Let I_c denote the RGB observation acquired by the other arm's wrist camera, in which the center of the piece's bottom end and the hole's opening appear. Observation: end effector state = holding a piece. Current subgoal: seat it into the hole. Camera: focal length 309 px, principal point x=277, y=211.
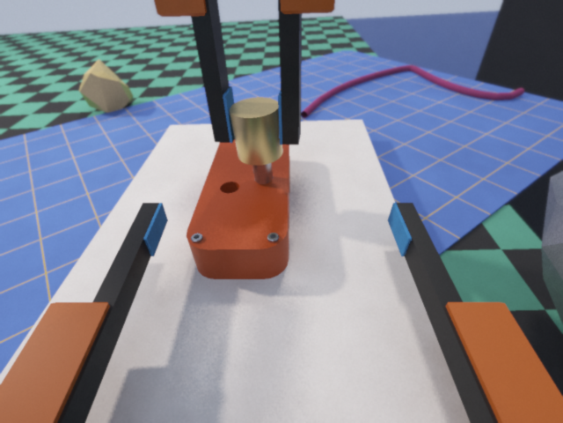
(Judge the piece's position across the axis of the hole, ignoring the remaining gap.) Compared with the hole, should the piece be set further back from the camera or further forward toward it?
Further forward

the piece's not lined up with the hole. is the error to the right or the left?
to the right

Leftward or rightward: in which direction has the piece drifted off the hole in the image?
Rightward

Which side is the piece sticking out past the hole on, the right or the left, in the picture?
right

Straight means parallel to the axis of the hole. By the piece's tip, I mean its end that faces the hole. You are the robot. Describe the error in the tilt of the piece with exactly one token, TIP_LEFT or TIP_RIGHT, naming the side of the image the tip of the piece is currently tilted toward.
TIP_RIGHT

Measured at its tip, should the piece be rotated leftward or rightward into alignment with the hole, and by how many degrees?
Leftward, 2°

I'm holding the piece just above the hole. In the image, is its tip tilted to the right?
Yes
